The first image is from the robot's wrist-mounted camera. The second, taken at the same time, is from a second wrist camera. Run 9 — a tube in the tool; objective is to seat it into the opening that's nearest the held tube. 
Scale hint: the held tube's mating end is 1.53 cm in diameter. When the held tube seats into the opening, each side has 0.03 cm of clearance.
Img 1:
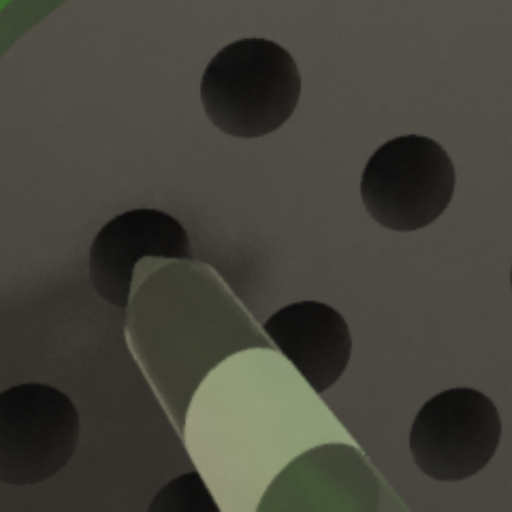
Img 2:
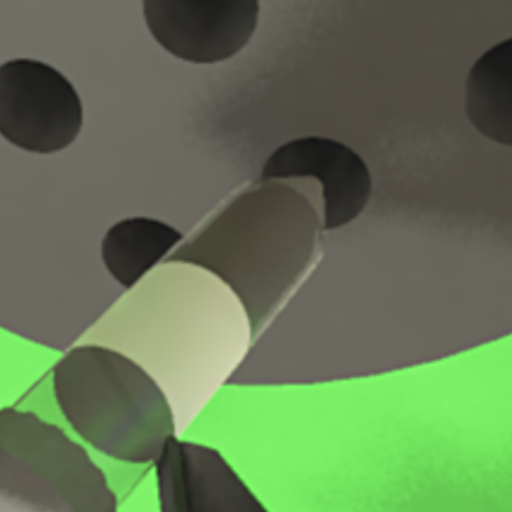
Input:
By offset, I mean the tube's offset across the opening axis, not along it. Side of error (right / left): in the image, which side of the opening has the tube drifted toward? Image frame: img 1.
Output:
Right

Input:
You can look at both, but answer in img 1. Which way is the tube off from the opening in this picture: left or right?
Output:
right

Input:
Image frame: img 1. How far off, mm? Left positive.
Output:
-0.6 mm

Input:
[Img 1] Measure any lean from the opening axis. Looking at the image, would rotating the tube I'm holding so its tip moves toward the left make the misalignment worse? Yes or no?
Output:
Yes

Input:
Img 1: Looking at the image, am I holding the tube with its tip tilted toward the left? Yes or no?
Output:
Yes
